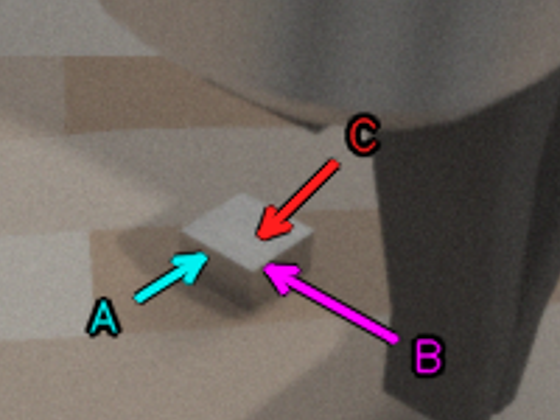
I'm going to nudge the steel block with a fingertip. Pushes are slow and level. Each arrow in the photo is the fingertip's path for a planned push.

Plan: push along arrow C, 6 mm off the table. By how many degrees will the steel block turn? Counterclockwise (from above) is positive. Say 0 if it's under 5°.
0
